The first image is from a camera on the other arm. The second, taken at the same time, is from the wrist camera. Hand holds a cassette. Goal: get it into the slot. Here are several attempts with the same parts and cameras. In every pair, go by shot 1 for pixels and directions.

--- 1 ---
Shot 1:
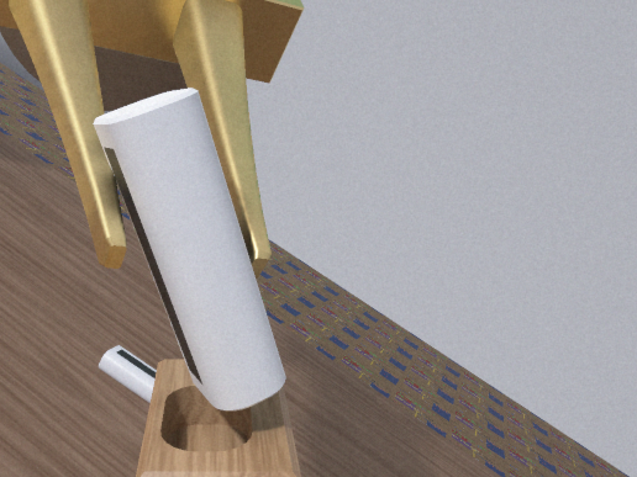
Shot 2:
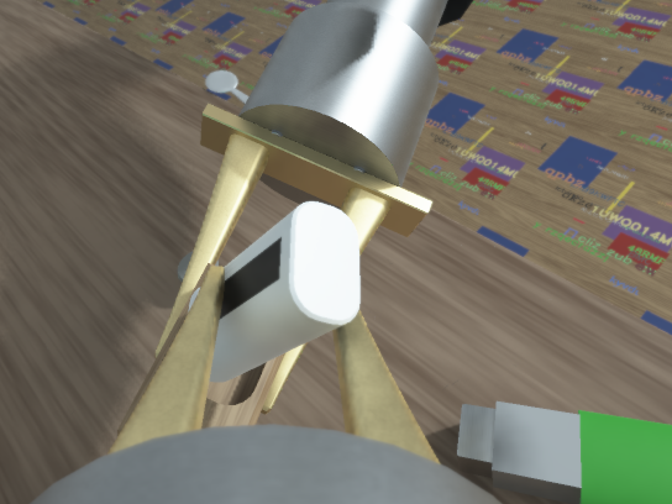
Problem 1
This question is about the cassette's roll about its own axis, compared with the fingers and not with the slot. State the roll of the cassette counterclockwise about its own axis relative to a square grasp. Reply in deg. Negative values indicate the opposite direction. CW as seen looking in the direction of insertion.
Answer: -2
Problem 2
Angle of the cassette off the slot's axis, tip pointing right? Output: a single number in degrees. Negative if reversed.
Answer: 18
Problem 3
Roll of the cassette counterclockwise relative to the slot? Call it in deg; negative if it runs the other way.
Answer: 21
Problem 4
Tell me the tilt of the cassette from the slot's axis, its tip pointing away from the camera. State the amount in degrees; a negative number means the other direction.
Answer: 2
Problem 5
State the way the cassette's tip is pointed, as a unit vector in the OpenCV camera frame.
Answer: [0.30, 0.84, 0.44]
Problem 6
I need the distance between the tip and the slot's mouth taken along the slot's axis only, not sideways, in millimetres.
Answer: 9 mm

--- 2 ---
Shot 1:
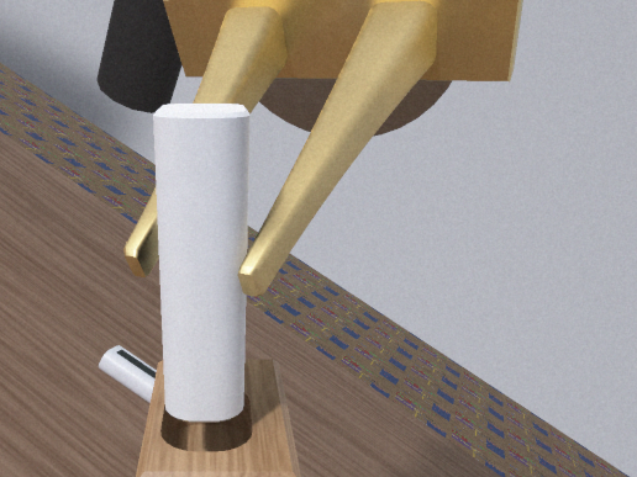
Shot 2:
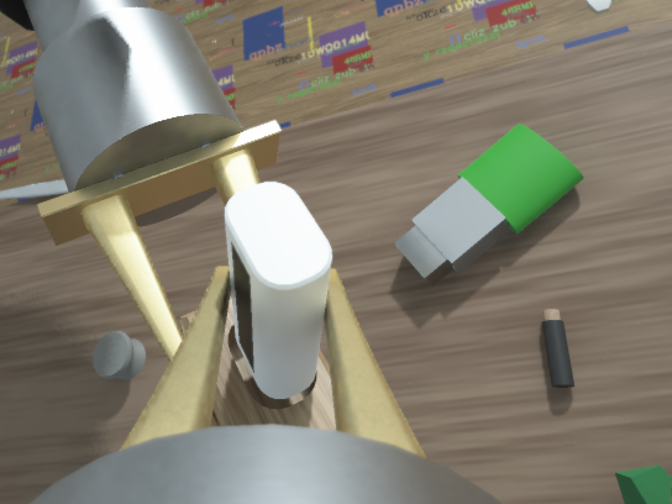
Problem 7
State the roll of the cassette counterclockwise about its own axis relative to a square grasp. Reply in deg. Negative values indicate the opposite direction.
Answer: 27
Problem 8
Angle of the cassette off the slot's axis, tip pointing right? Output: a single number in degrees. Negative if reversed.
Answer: 0
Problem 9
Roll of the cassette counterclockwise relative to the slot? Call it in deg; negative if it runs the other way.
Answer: 0
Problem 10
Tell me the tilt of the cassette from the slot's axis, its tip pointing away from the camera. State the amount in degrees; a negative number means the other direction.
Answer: 0
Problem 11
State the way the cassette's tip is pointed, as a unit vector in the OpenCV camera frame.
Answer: [0.00, 0.90, 0.44]
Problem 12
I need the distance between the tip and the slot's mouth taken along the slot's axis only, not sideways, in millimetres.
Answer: 5 mm

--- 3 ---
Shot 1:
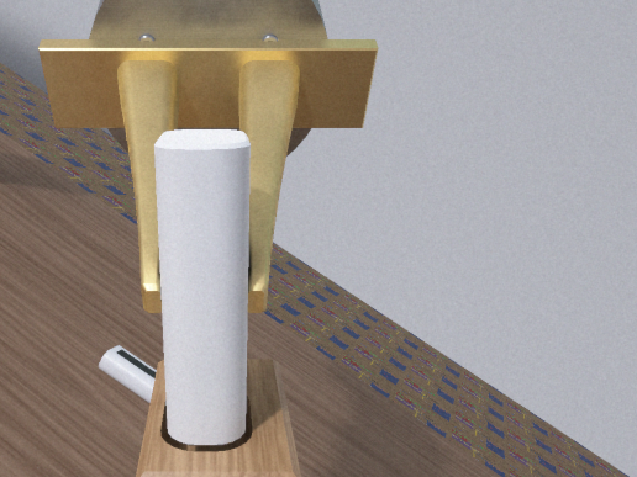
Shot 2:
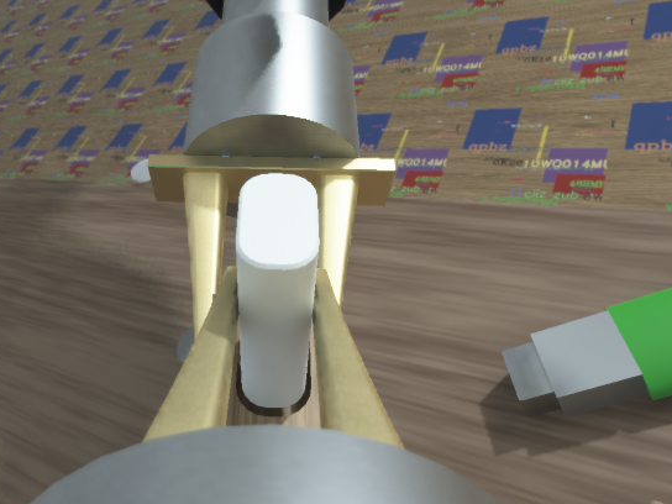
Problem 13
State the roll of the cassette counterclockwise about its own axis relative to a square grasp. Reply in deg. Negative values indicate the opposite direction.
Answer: 0
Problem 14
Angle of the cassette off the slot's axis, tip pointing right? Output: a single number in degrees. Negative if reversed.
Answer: 0
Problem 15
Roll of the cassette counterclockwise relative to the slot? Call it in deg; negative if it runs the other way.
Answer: 0
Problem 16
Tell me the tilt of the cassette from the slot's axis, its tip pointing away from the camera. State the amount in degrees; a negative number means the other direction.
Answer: 0
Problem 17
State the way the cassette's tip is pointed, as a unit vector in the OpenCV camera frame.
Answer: [0.00, 0.90, 0.44]
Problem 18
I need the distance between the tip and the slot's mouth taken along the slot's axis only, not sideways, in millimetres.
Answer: 0 mm

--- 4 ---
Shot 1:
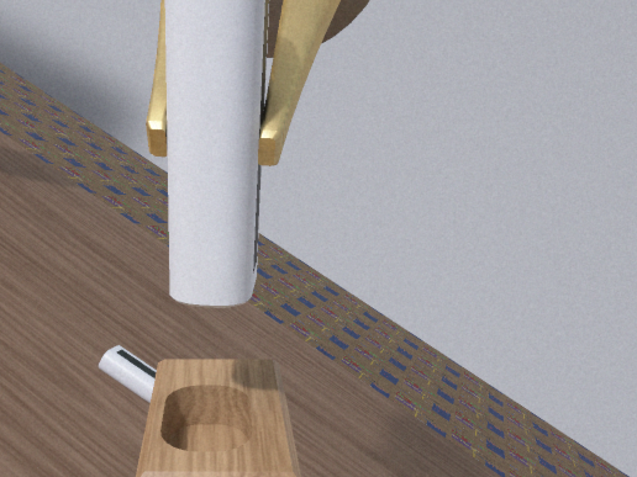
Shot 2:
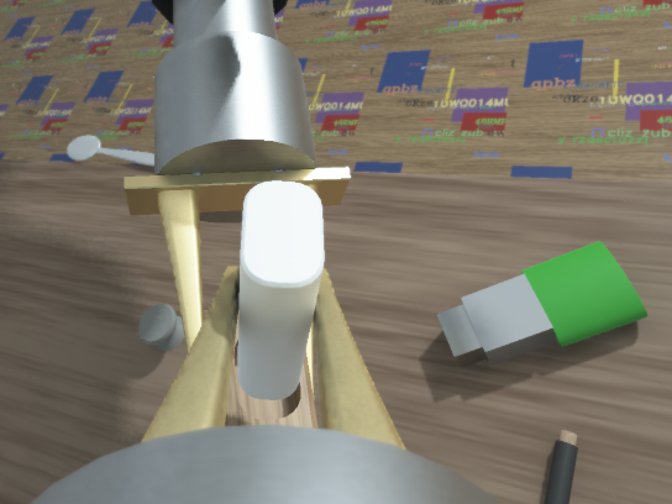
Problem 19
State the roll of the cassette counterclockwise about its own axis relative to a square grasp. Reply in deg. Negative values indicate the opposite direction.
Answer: 0
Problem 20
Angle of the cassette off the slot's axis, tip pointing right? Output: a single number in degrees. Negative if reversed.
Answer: -1
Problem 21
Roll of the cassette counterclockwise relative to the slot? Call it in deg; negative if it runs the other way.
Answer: -8
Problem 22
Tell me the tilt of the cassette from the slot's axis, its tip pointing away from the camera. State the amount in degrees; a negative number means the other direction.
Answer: 0
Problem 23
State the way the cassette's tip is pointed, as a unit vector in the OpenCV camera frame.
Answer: [-0.02, 0.90, 0.44]
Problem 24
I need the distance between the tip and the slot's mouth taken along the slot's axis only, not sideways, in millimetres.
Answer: 29 mm

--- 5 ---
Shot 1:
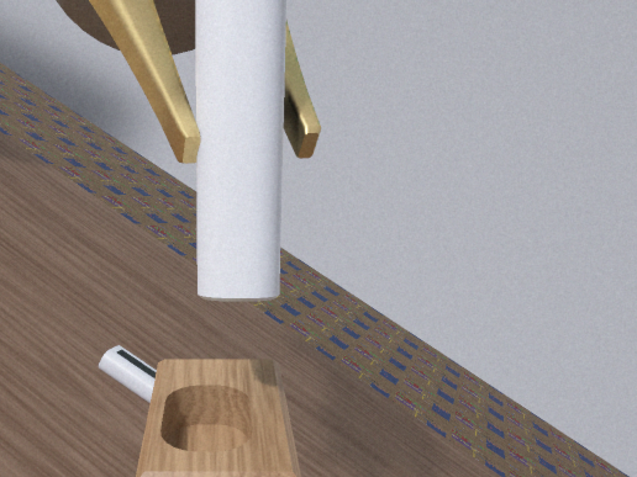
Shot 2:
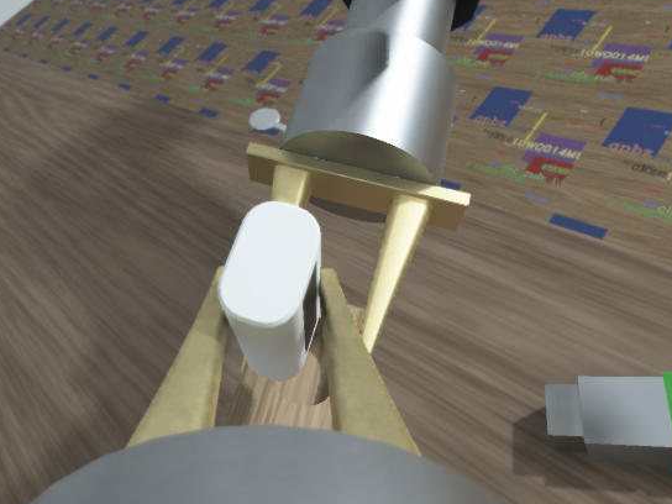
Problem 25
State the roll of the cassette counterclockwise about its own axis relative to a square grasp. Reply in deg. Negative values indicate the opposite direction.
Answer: -18
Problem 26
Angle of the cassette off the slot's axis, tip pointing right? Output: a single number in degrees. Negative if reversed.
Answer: 0
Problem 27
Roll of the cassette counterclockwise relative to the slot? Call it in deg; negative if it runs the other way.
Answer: -3
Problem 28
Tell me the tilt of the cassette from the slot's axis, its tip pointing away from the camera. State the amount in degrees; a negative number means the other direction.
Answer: -12
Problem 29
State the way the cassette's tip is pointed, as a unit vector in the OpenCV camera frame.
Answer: [0.00, 0.97, 0.24]
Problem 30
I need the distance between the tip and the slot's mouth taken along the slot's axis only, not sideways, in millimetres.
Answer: 27 mm

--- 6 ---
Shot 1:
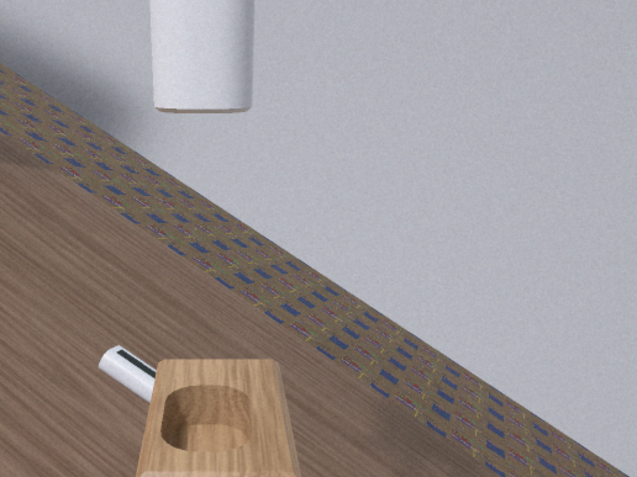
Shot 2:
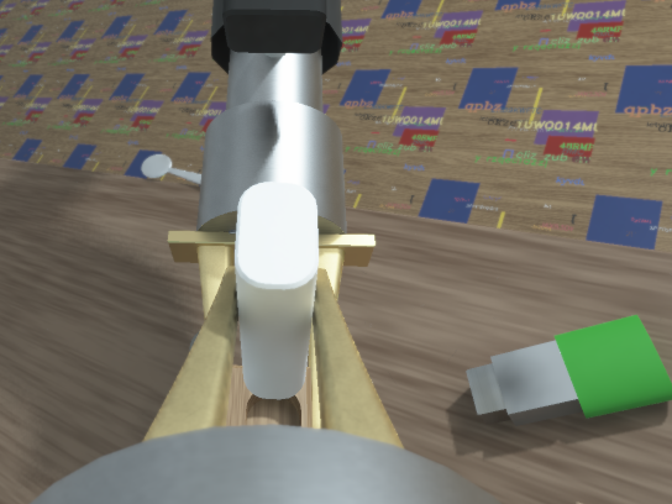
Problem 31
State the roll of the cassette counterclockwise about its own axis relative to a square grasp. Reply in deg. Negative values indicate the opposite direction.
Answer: 0
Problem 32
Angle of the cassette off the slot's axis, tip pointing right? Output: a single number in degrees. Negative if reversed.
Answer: 0
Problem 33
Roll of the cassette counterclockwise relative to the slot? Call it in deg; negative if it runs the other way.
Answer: 0
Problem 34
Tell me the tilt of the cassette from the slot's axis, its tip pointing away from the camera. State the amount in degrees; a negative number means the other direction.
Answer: 0
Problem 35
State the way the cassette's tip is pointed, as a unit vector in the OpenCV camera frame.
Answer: [0.00, 0.90, 0.44]
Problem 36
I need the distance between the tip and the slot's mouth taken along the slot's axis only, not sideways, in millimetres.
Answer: 66 mm
